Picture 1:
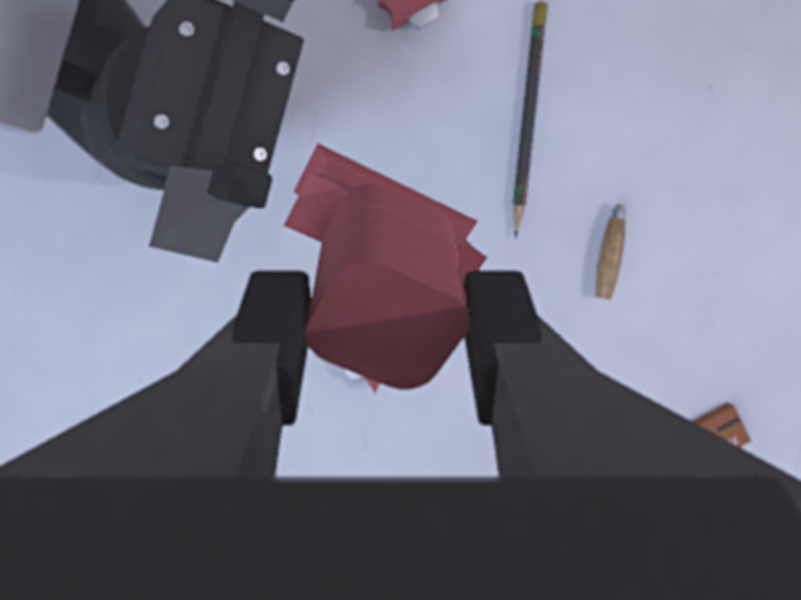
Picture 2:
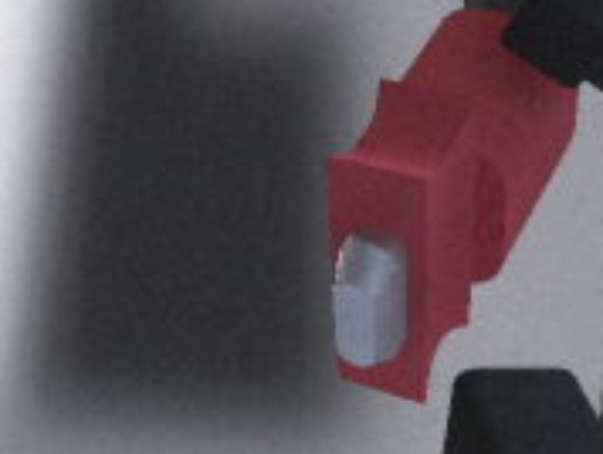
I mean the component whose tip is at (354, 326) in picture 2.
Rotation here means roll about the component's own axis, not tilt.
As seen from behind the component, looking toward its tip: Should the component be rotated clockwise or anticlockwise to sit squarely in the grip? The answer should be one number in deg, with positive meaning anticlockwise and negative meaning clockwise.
28

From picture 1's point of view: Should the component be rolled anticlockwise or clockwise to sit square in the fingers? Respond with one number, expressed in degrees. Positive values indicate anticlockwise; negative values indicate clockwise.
28

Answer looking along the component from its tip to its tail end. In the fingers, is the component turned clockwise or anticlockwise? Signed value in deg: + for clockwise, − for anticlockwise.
-28
